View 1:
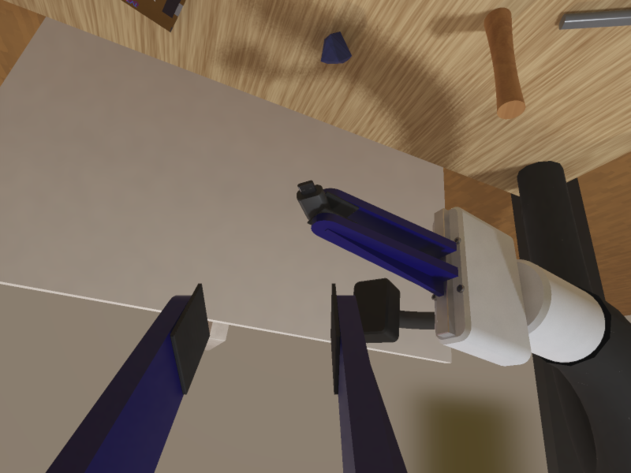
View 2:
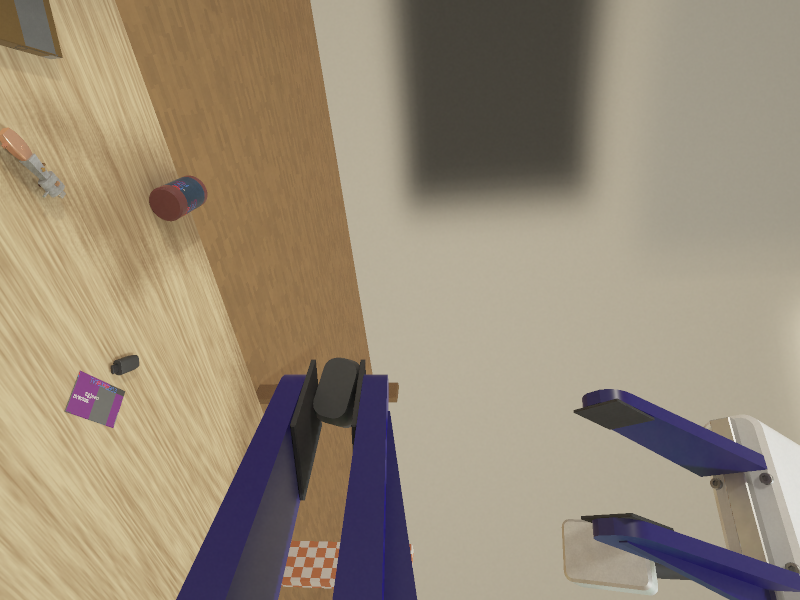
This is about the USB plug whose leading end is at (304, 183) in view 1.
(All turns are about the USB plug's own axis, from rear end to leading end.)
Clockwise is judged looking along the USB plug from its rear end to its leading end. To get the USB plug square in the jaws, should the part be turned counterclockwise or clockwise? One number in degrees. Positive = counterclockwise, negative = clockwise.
15
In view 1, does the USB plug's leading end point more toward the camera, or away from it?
toward
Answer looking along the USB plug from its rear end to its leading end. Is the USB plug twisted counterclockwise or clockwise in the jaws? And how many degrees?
15° clockwise
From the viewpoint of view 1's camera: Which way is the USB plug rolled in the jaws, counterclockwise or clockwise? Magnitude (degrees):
15° counterclockwise
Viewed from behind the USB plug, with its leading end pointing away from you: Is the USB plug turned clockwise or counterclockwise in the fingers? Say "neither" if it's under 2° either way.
clockwise
